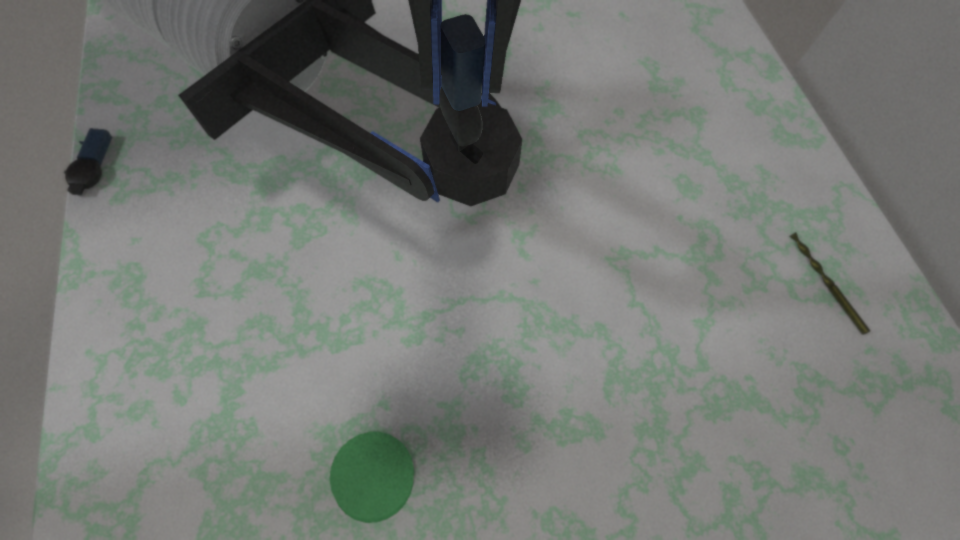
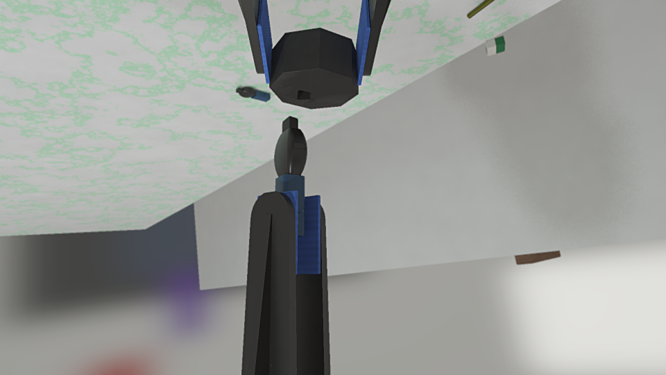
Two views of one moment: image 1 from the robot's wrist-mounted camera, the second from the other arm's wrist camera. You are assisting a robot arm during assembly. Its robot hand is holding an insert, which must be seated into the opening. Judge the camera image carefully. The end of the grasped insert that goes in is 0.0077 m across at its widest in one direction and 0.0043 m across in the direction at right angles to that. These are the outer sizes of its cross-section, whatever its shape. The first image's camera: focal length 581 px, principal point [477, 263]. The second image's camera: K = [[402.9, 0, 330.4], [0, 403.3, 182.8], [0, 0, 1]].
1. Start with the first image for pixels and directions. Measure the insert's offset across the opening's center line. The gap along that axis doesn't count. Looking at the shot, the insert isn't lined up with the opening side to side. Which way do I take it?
Right

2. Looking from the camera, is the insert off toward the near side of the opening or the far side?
Near side

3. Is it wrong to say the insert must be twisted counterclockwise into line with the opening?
No

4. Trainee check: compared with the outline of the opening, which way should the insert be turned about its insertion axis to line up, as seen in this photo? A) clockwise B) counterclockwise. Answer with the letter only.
B

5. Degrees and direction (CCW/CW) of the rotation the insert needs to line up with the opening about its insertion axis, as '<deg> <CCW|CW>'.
21 CCW

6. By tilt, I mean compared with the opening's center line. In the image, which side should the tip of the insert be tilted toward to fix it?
Right

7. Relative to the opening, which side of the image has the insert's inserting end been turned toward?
Left

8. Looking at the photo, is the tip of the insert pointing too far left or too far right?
It's pointing too far left.
